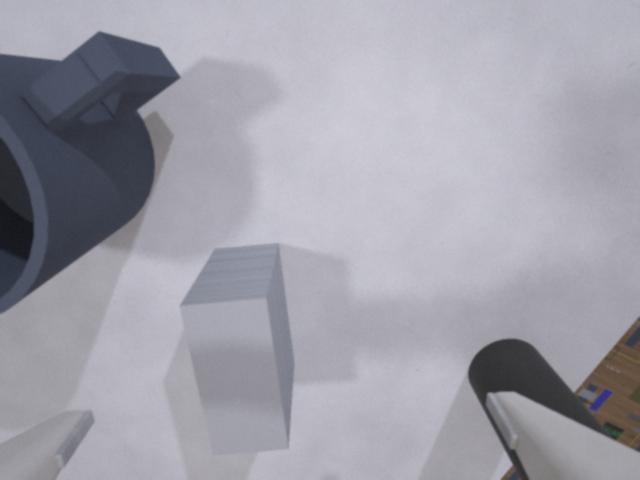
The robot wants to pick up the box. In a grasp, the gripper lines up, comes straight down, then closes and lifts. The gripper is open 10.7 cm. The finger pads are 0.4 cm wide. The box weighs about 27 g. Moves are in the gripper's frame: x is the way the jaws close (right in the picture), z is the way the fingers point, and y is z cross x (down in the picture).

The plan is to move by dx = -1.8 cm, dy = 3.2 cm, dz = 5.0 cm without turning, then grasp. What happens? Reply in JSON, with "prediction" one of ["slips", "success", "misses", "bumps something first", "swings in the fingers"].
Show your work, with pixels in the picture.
Open fingertips: [125, 394] and [388, 382]
Their height above the table: 4.1 cm
Way in: clear.
The fingers overlap it by 1.5 cm from their tips.
Width at the pads: 2.9 cm
Once gripped, the pads press on it about 5° from head-on.
Weight: about 27 g
Center of mass: [248, 340], 1.4 cm horizontally from the middle of where it's gripped
The pads can hold that.
Answer: {"prediction": "success"}

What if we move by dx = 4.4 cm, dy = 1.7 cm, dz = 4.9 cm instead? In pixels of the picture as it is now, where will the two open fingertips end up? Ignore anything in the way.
[274, 355] and [546, 344]

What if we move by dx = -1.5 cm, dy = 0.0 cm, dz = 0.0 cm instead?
[37, 417] and [430, 400]
